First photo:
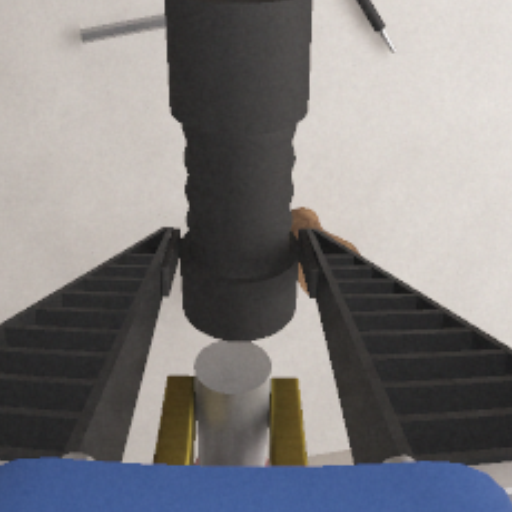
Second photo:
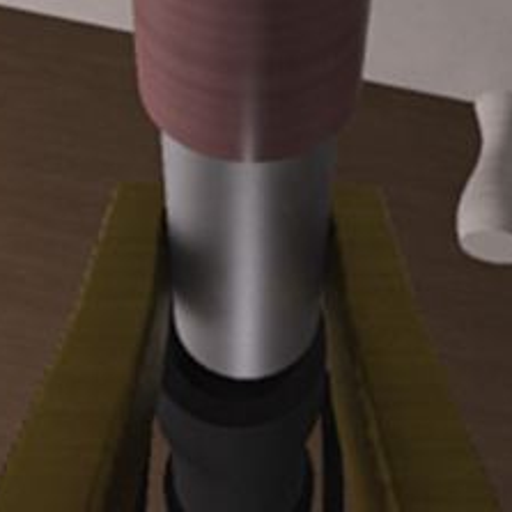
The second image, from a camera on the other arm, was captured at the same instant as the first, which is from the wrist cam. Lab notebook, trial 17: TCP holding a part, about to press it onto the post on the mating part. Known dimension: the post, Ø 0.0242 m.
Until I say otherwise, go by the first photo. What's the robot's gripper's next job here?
Move the part 0.0019 m left and 0.0063 m closer to the camera. Then slide it straight on.
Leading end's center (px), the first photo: (239, 303)
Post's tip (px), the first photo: (232, 365)
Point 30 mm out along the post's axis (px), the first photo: (233, 292)
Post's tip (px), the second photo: (247, 308)
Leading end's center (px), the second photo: (237, 335)
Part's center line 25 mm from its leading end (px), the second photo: (237, 398)
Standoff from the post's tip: 0.0201 m
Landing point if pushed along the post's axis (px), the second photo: (237, 275)
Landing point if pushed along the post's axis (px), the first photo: (238, 351)

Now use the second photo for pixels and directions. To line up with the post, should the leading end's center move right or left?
Right
